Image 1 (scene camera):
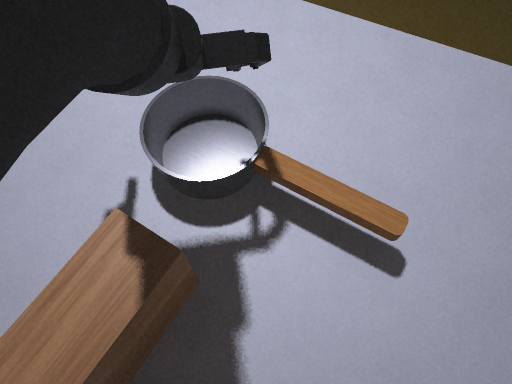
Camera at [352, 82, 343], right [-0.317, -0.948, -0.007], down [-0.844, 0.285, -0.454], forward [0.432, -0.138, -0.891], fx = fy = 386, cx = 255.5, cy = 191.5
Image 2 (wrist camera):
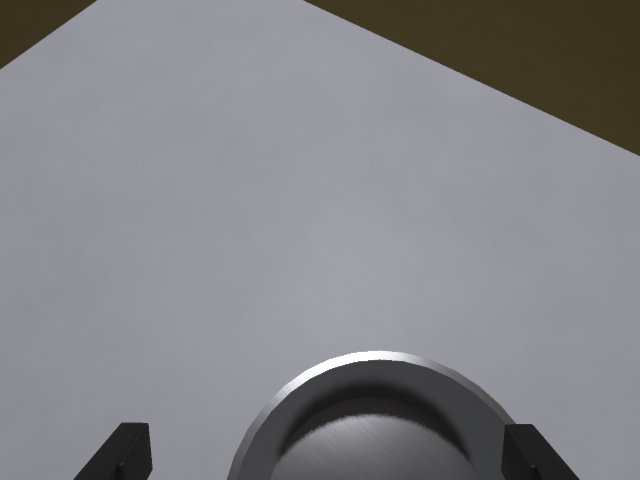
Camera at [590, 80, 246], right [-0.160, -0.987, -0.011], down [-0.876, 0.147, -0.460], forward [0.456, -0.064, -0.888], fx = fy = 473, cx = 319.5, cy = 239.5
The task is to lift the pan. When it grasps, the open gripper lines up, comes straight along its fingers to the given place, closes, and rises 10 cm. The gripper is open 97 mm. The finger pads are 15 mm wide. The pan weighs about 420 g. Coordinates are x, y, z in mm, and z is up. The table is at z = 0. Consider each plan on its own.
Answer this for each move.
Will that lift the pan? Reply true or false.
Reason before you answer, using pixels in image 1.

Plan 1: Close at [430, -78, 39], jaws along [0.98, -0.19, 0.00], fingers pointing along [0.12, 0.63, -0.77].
Open fingertips: [391, 173] and [427, 278]
Their height above the table: 39 mm
Way in: clear.
The fingers overlap it by 3 mm from their tips.
They meet a corner or a slope.
That's too steep for friction to hold.
Answer: false

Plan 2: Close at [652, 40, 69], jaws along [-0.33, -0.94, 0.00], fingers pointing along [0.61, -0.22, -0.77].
Open fingertips: [153, 47] and [251, 48]
Their height above the table: 69 mm
Way in: clear.
Between the pads: nothing. They close 21 mm to the side of it.
Answer: false
